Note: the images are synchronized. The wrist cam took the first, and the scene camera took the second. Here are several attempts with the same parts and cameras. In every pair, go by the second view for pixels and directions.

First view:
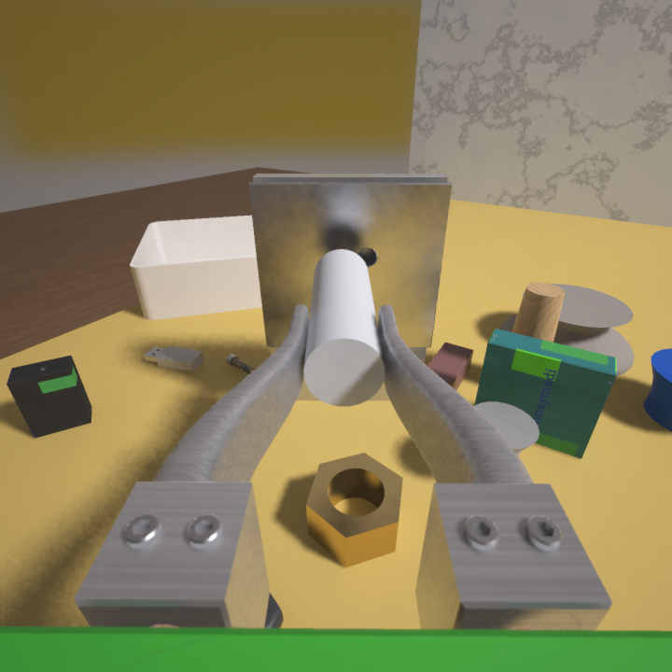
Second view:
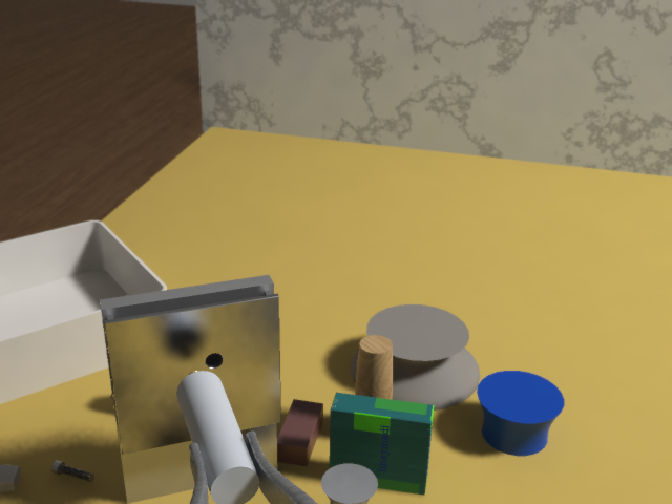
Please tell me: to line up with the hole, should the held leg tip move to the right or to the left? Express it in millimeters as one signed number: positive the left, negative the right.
-12.5
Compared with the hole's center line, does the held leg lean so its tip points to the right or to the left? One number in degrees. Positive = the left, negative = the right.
1
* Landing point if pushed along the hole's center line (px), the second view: [190, 365]

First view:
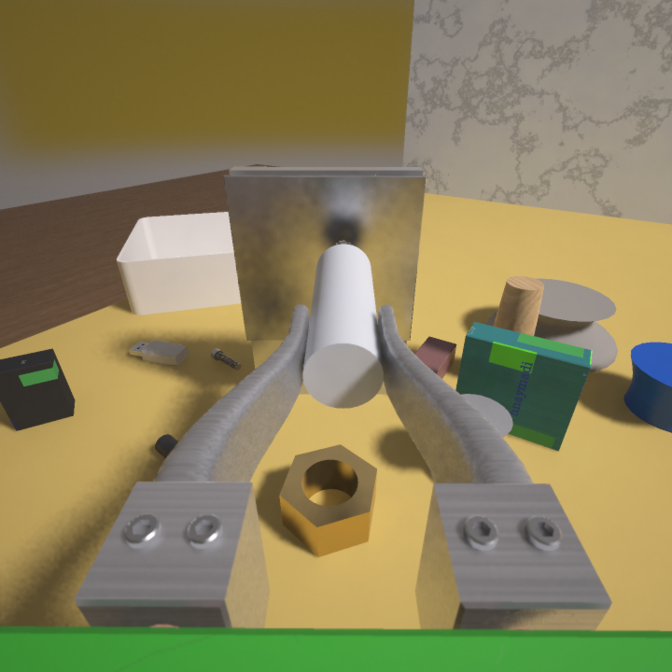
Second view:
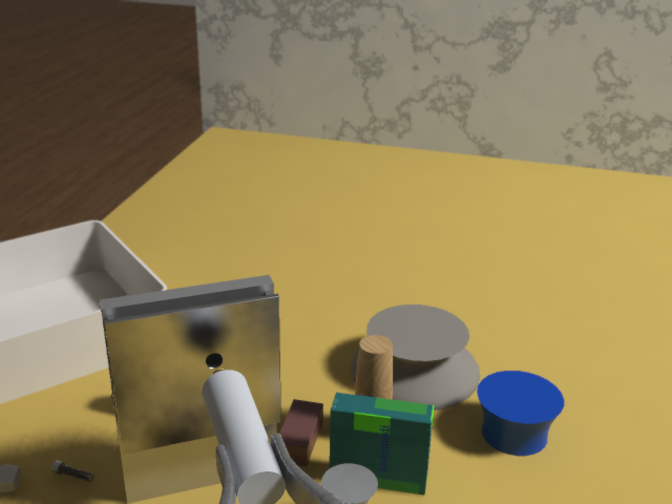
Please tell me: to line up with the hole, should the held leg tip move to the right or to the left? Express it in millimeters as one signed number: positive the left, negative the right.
0.0
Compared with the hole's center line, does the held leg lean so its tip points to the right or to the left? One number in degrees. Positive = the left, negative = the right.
0
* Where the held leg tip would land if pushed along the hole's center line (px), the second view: [214, 360]

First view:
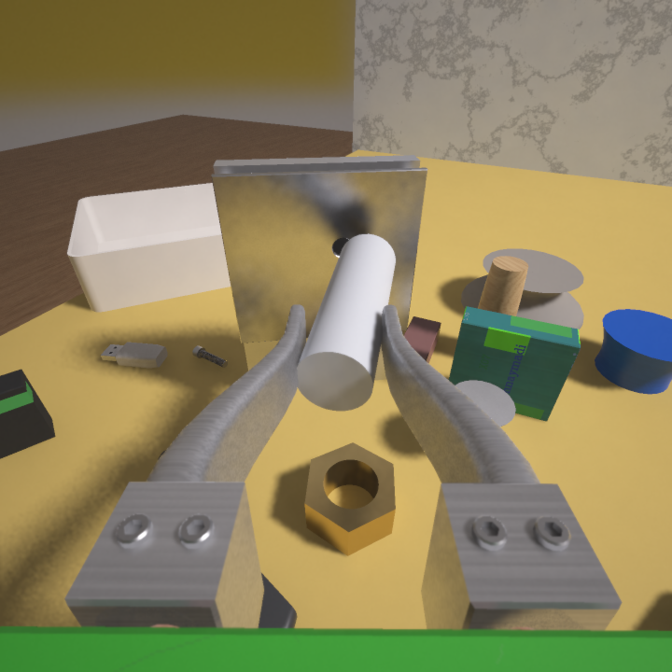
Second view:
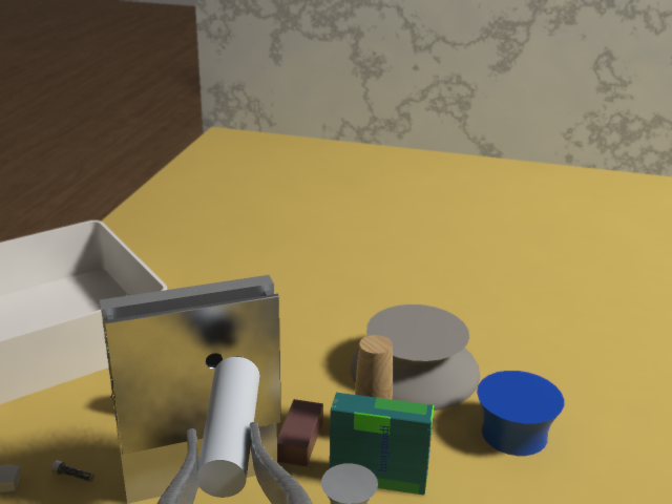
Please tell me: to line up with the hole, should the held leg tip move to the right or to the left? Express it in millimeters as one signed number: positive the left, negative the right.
12.2
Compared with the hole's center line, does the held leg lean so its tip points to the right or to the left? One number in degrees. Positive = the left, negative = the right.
-17
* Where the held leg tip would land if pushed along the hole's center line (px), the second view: [235, 351]

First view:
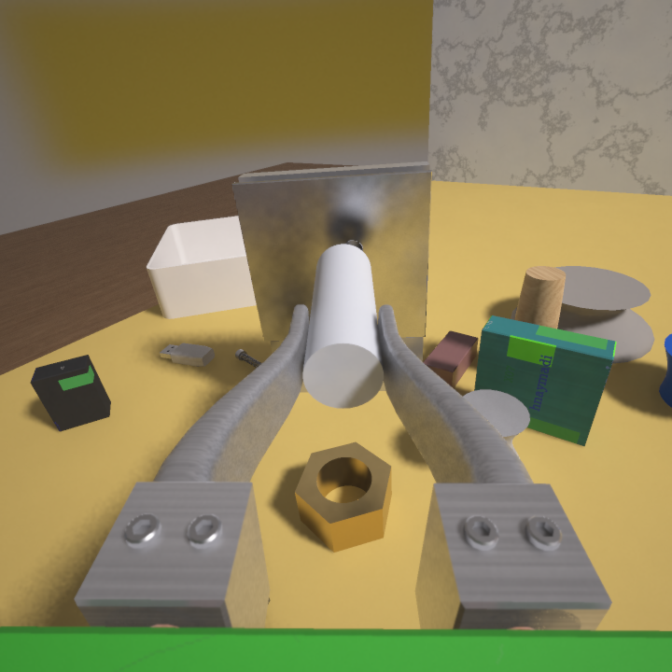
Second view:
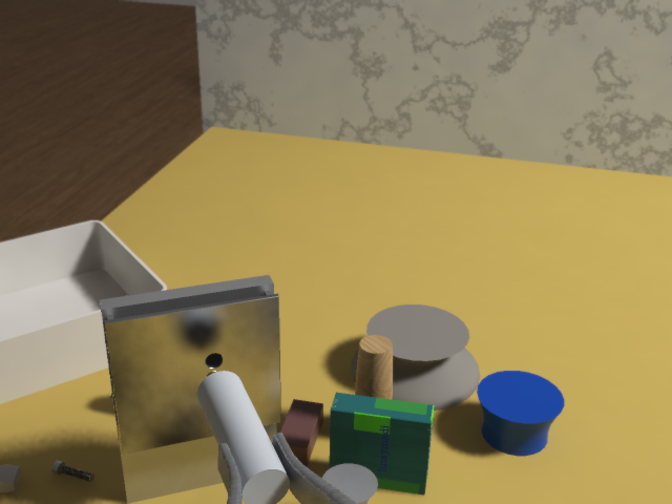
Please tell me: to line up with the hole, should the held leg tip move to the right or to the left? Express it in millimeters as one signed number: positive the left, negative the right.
-3.4
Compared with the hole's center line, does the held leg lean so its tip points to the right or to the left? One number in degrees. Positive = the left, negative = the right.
3
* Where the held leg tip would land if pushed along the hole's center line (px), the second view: [207, 361]

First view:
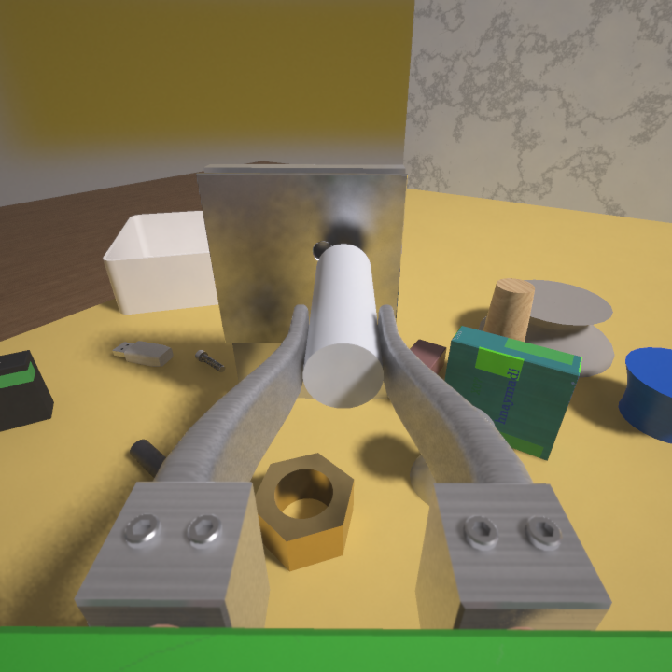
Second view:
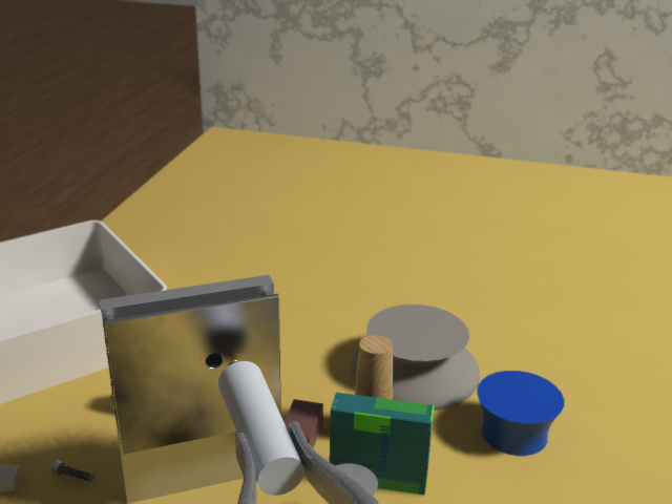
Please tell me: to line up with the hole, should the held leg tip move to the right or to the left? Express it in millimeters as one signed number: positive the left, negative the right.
9.0
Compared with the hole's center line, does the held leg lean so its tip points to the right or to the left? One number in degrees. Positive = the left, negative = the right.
1
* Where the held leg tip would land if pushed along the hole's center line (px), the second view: [232, 360]

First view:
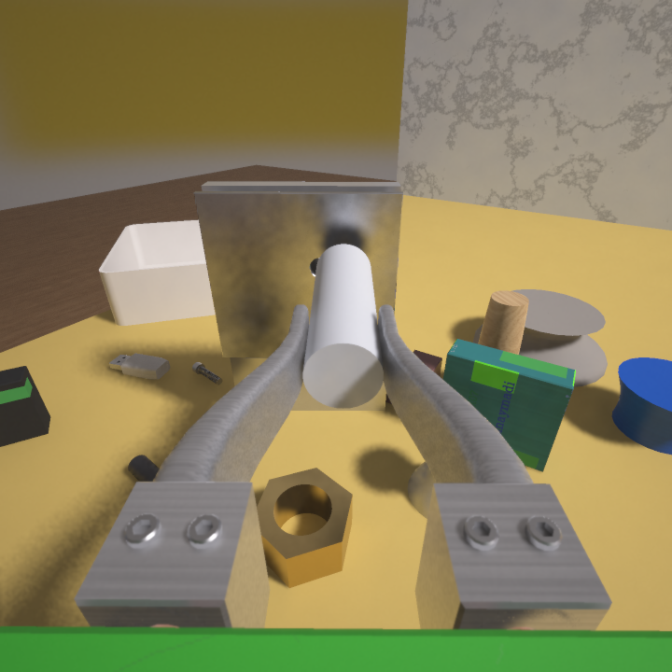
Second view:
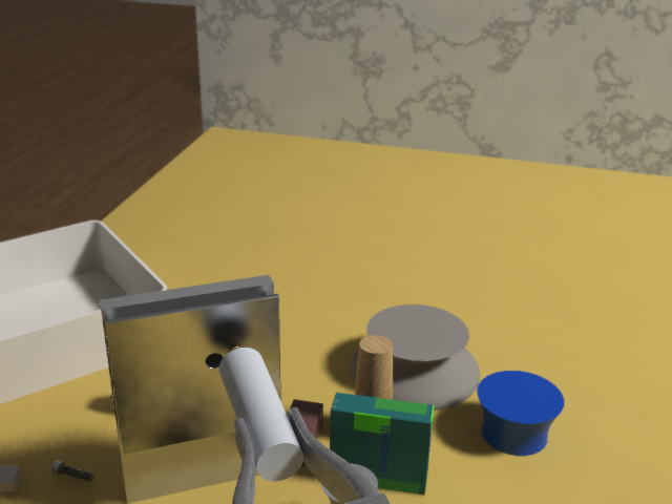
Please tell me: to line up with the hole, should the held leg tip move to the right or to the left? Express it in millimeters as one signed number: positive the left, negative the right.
12.1
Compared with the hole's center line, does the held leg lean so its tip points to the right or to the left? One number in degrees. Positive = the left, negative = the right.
0
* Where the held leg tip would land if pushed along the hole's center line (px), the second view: [234, 349]
